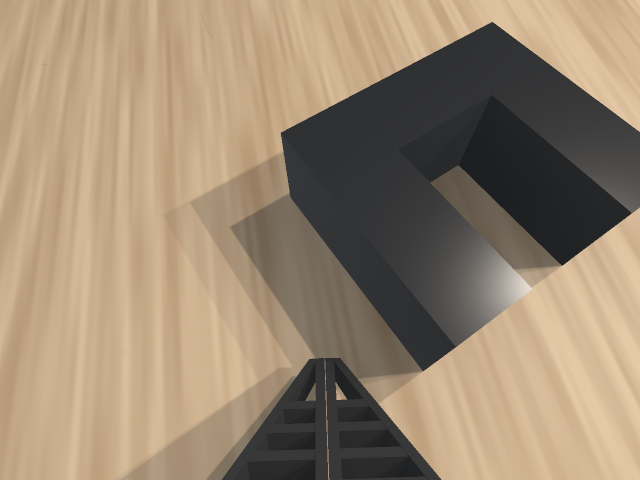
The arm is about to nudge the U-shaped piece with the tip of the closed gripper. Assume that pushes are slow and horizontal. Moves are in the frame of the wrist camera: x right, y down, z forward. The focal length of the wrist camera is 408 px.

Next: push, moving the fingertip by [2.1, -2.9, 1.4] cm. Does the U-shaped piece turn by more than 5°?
No

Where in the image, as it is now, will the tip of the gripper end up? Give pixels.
[395, 254]

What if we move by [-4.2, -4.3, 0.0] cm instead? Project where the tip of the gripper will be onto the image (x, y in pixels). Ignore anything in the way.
[164, 199]
